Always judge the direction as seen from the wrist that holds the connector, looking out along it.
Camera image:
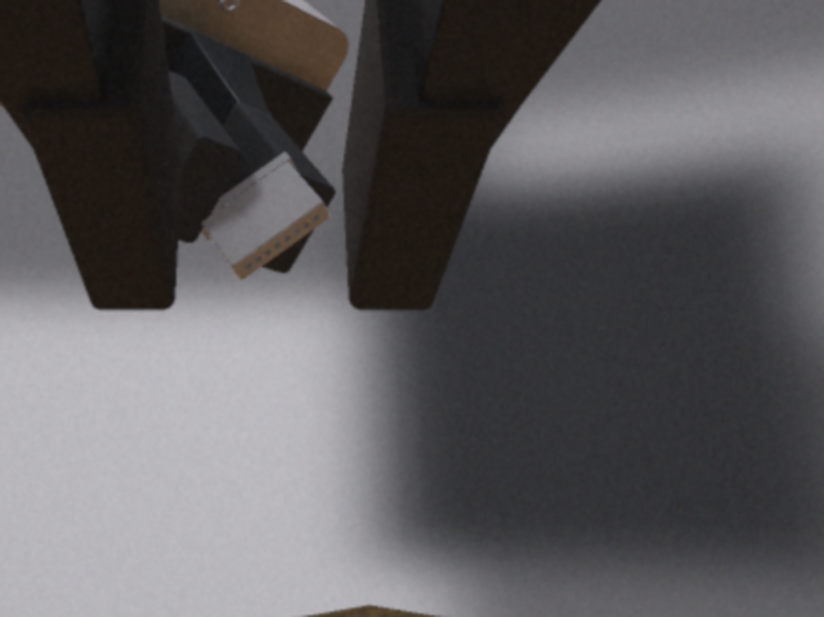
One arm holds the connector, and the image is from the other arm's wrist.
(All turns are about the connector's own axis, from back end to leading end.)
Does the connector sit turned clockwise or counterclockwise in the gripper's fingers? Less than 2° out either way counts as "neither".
Counterclockwise
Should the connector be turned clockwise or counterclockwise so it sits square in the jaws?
Clockwise
